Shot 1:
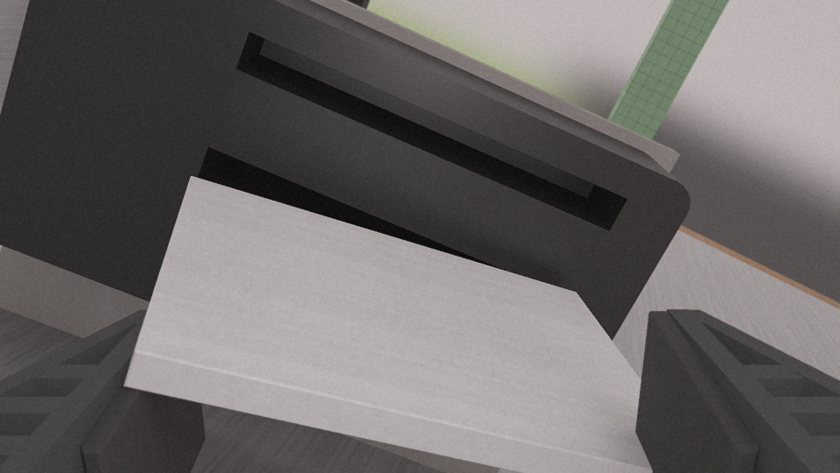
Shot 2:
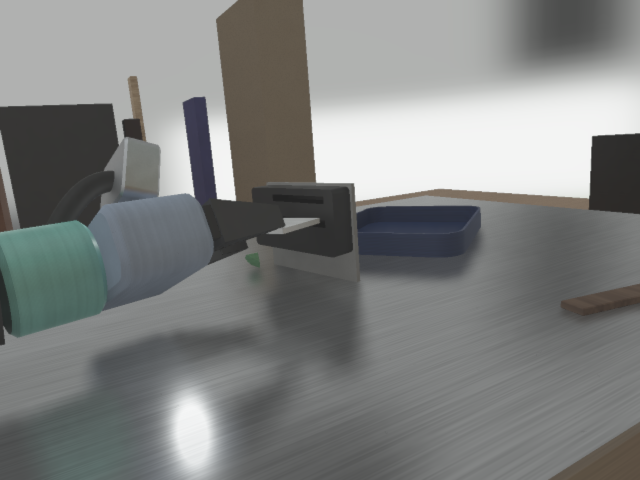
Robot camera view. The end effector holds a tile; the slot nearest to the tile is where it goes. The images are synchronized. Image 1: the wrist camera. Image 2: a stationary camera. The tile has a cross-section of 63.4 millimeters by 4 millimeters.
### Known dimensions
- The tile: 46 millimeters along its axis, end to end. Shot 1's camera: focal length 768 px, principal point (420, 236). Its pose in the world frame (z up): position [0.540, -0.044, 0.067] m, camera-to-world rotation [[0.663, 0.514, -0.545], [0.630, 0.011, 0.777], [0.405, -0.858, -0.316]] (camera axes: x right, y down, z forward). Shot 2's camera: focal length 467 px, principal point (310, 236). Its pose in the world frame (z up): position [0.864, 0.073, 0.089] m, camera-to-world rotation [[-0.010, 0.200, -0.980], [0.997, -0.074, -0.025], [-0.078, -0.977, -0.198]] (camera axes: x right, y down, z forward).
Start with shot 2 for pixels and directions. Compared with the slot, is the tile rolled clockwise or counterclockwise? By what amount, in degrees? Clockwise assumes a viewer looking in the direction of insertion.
Counterclockwise, 2 deg
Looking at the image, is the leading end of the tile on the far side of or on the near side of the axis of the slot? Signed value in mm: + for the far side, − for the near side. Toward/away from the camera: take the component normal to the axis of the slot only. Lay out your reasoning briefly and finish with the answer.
Shot 2: leading end at (289, 220), slot at (298, 221)
Shot 1: leading end at (393, 249), slot at (389, 241)
Let g be the gap along the axis, d the offset away from shot 2's camera, and s the offset downward in shot 2
s ≈ -2.5 mm
In shot 2 it looks 7.2 mm out along the axis: 0.77 g + 0.64 d = 7.2
In shot 1 it looks 0.8 mm across the axis (right is positive): -1.0 d - 0.09 s = 0.8
Solving: g = 9.8 mm, d = -0.6 mm
Answer: -0.6
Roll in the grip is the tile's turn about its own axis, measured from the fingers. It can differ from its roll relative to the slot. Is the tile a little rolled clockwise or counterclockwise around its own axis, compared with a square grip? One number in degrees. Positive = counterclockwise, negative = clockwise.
-22
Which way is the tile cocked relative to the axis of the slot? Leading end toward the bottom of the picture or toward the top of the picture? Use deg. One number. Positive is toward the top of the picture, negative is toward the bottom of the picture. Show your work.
Leading end at (289, 220)
10 mm back along its center line: (281, 222)
If it were straight, that would be at (280, 222)
The difference has a component of 0.4 px toward the bottom of the picture
At about 1.21 px/mm, that's 0.4 / 1.21 = 0.3 mm
Its rear end leans asin(0.3 / 10) = 2° that way, so its leading end points toward the top of the picture
Answer: 2
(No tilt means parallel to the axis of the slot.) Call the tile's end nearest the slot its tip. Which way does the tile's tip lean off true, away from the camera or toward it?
Away
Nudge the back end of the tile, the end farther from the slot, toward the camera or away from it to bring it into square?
Away from it
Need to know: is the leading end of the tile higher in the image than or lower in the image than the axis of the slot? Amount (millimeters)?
Higher, 2.5 mm
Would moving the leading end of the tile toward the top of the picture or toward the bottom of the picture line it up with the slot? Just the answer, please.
Down
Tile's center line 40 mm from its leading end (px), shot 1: (442, 405)
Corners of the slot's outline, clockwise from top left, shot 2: (274, 215), (324, 220), (325, 228), (274, 222)
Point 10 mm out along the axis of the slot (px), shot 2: (289, 223)
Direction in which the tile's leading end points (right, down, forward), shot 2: [0.60, -0.20, 0.77]
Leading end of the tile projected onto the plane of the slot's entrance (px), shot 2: (298, 218)
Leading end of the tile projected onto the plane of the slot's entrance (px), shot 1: (395, 227)
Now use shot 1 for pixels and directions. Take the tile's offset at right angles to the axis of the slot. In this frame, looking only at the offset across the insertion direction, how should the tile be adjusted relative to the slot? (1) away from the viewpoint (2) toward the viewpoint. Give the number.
1
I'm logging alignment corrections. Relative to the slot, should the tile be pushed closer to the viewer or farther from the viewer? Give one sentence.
It should be pushed farther from the viewer.
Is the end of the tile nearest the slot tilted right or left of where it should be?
left
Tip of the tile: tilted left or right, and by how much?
Left by 10°
